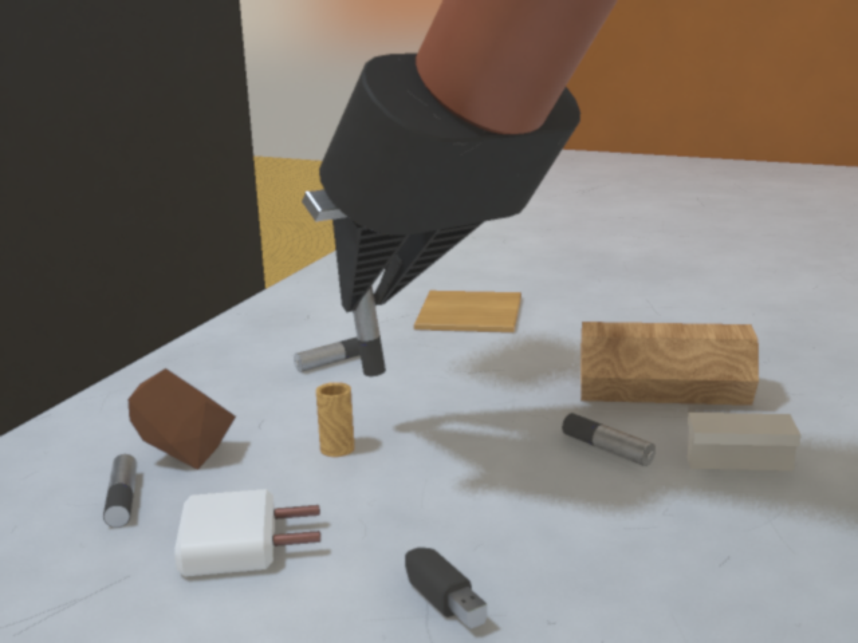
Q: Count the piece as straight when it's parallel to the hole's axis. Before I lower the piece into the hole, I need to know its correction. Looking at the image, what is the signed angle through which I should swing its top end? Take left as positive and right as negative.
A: -6°

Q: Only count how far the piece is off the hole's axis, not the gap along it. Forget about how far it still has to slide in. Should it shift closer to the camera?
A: Yes

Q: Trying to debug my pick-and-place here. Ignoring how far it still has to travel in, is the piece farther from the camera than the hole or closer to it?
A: Farther

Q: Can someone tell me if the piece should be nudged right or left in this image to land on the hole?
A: It should be nudged left.

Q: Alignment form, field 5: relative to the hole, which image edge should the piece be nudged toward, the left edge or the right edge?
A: Left edge

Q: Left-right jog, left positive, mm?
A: 19 mm
